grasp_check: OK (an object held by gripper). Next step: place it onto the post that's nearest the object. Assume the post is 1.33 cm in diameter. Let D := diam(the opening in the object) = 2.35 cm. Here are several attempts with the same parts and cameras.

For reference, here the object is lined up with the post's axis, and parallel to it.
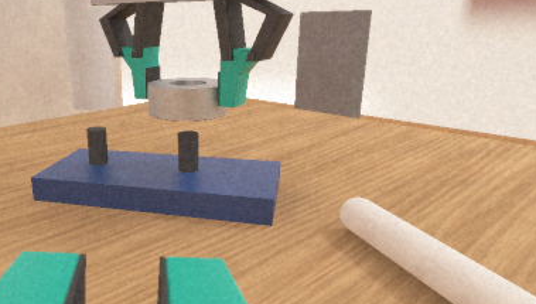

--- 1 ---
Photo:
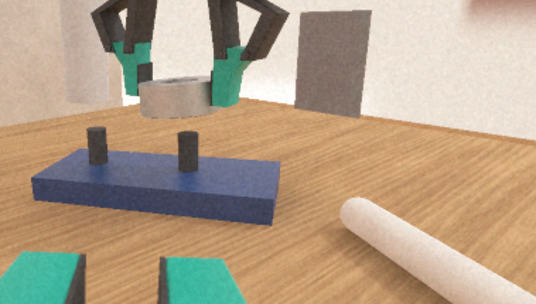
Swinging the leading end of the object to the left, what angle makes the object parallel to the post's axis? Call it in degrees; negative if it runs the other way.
3.8

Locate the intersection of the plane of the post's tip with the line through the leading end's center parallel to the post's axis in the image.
(181, 136)

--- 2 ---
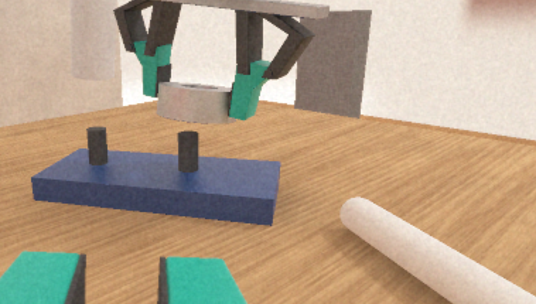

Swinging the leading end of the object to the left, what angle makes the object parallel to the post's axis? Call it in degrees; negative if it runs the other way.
-5.8

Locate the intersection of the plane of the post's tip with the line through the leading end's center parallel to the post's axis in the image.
(196, 134)

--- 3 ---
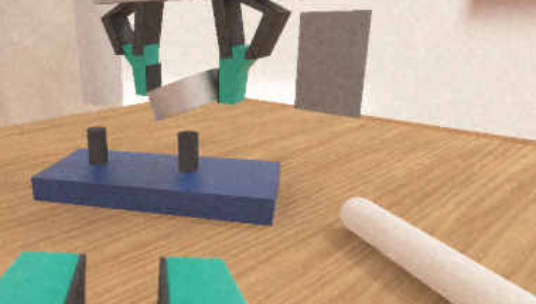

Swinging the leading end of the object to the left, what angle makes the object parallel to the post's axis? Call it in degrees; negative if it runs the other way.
18.4

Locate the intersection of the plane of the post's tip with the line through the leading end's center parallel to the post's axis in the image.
(193, 131)

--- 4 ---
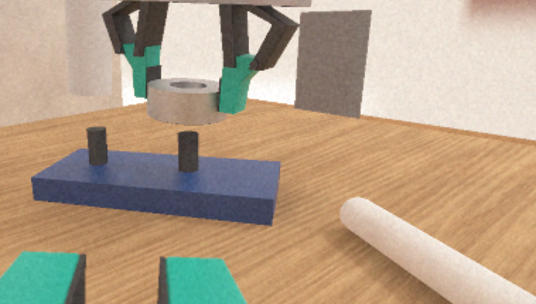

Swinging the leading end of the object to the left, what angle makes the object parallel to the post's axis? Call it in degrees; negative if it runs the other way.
-3.4

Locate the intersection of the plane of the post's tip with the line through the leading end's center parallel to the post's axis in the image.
(186, 134)

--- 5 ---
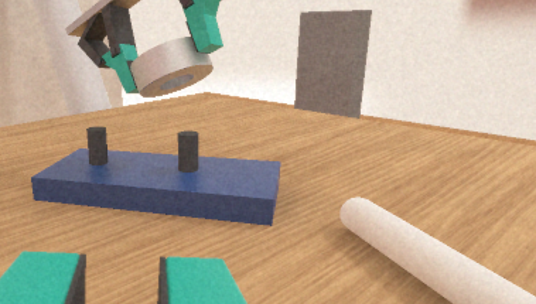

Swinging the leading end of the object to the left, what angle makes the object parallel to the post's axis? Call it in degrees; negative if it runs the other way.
19.1

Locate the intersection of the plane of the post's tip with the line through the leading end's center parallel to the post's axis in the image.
(177, 130)

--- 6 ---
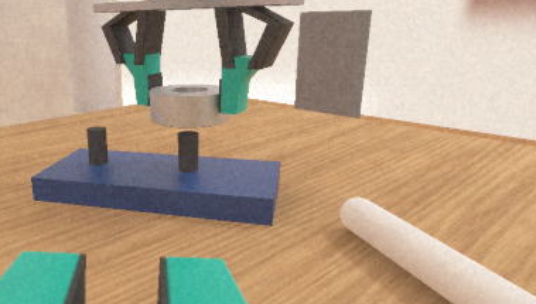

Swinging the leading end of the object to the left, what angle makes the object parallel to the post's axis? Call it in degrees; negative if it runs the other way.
0.0

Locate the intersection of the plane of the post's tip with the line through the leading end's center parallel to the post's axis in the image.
(189, 132)

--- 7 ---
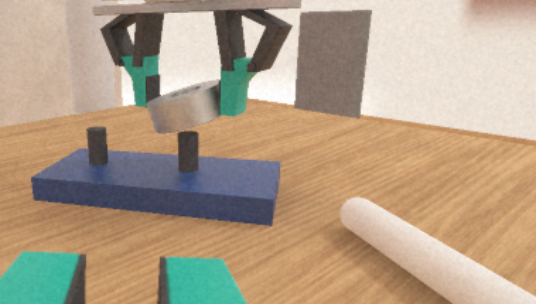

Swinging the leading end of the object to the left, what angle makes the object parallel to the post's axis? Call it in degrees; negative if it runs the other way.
16.5

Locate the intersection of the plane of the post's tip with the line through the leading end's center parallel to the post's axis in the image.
(192, 131)
